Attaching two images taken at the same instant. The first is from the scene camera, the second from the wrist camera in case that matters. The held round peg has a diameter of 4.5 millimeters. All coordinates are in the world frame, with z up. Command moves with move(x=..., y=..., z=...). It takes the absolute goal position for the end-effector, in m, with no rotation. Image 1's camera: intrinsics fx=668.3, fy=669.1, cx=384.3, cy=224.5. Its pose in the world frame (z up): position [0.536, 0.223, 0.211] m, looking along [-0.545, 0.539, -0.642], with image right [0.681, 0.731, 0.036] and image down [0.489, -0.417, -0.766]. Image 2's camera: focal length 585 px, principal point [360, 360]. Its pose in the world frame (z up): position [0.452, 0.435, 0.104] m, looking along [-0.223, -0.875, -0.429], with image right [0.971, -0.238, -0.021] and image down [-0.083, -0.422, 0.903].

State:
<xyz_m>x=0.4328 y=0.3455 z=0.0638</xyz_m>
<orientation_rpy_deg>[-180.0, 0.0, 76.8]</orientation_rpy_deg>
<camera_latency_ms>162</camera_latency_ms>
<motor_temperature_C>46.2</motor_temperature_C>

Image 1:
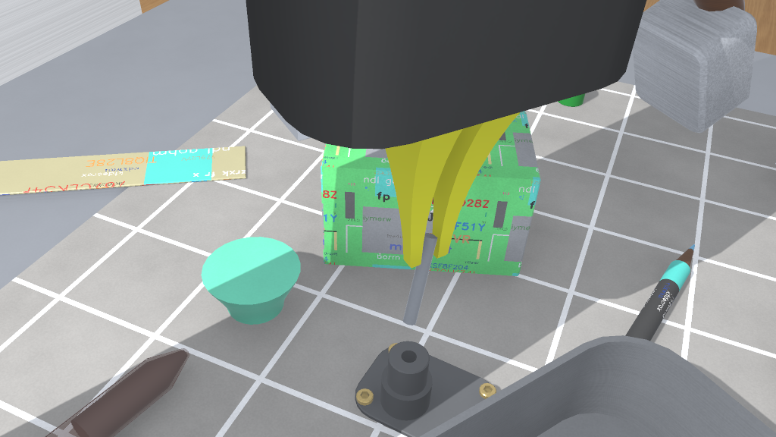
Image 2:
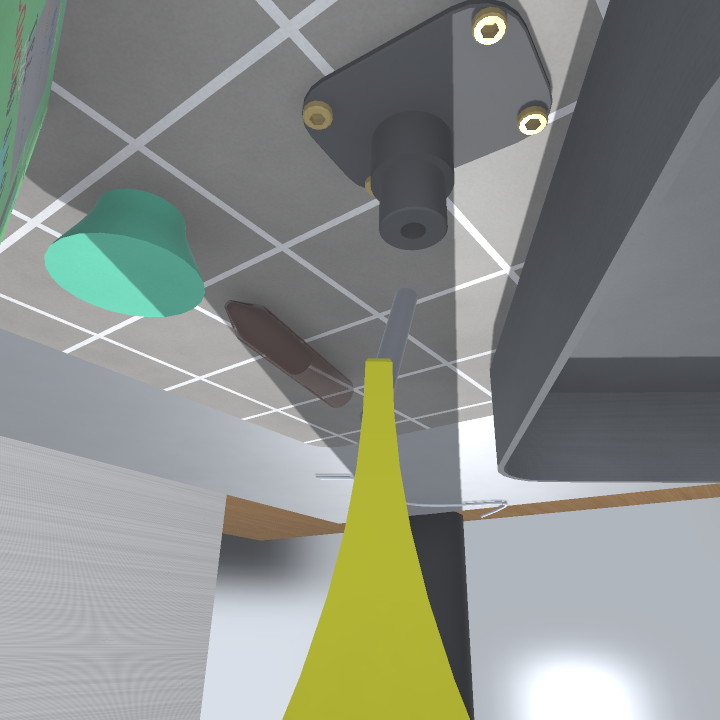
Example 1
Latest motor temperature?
46.2 C
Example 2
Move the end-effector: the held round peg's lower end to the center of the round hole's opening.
move(x=0.4344, y=0.3451, z=0.0476)
